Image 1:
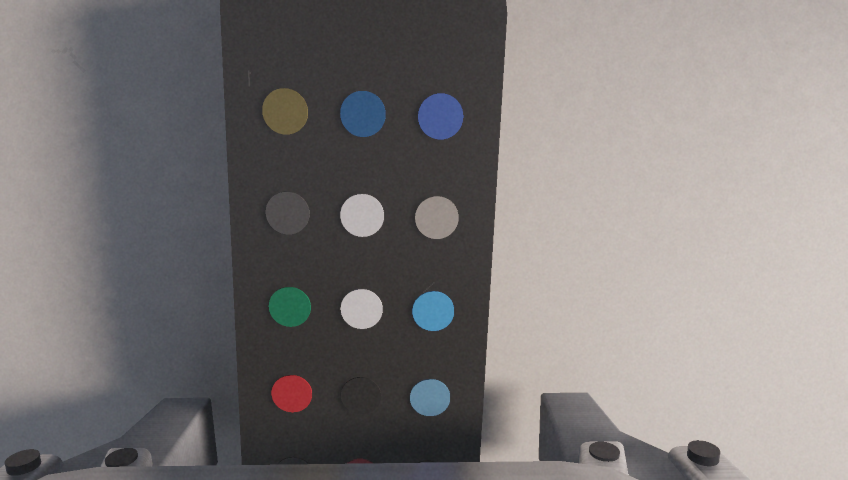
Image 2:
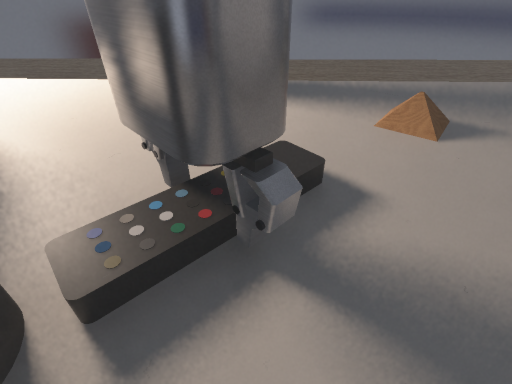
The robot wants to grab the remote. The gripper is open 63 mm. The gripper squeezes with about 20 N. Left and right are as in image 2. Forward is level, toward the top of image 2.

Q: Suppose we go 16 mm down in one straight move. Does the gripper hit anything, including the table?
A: Yes.
